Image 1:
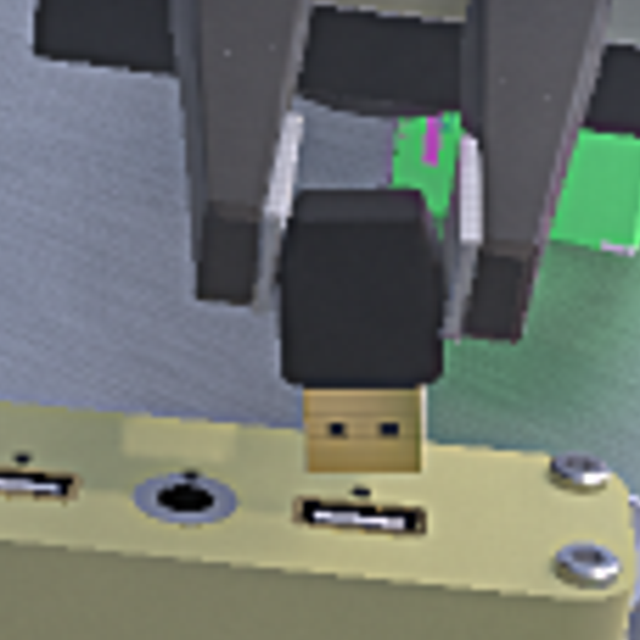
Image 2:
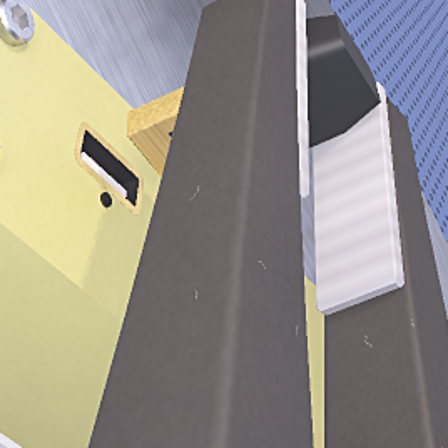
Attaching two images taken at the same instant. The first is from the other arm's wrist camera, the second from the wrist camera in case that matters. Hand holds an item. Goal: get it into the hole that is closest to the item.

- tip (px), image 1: (365, 462)
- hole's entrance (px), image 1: (359, 516)
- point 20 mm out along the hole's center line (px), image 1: (377, 347)
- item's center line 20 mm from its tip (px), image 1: (360, 300)
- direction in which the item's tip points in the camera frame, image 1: [0.08, 0.80, 0.60]
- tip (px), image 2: (149, 151)
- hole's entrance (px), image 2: (110, 168)
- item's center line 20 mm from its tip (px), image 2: (282, 92)
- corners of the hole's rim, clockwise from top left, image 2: (84, 128), (139, 179), (135, 207), (79, 156)
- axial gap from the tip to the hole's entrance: 6.6 mm
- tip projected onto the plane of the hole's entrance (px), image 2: (110, 168)
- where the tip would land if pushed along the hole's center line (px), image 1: (359, 516)
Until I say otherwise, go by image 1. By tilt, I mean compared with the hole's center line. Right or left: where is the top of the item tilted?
left
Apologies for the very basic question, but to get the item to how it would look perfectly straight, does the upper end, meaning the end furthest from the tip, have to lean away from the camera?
Yes
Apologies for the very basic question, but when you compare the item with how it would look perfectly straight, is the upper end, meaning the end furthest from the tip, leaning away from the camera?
No
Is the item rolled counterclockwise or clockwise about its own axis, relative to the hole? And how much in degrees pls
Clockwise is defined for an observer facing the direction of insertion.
0.0°
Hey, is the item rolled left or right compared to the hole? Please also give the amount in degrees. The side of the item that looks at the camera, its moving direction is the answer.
0.0°
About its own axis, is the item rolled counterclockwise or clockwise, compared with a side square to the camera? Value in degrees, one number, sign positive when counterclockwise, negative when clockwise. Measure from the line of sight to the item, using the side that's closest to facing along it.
-3.4
